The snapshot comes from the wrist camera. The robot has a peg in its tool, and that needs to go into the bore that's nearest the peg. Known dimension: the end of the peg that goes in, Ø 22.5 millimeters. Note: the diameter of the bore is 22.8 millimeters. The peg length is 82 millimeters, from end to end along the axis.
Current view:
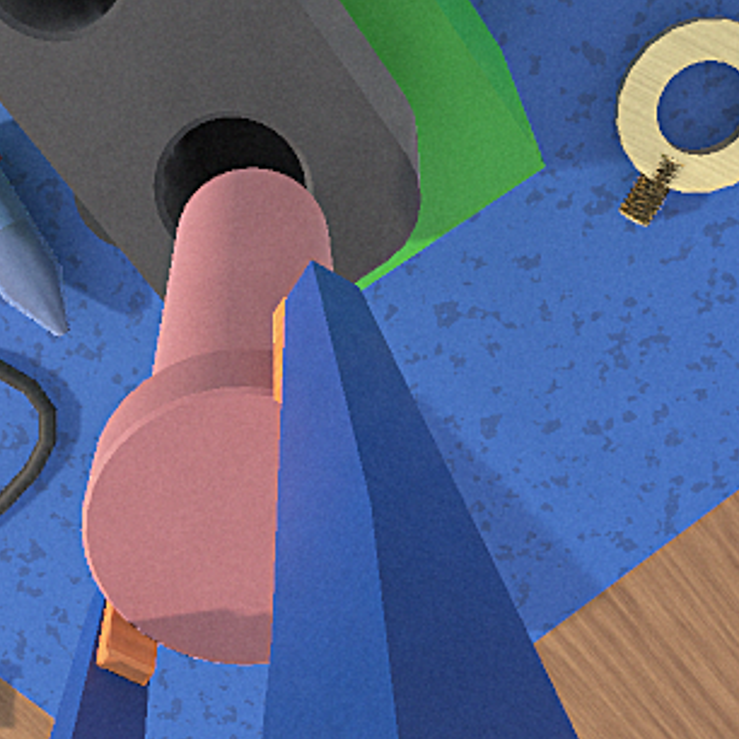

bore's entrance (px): (233, 192)
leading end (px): (252, 242)
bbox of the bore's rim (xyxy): [161, 118, 305, 261]
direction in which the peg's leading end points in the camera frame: [-0.01, -0.49, 0.87]
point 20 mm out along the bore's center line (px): (218, 230)
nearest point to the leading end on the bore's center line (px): (222, 220)
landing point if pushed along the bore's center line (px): (261, 213)
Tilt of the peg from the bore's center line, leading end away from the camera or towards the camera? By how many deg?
0°
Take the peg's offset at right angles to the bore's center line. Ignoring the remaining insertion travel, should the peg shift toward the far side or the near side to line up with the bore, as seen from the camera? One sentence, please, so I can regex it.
It should shift toward the near side.
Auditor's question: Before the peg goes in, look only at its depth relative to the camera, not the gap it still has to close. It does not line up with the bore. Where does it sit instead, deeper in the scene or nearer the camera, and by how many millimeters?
Deeper in the scene, 1.6 mm
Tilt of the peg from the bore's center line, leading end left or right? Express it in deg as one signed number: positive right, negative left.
-5
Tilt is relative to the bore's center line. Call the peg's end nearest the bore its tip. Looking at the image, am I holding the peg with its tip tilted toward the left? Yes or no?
Yes
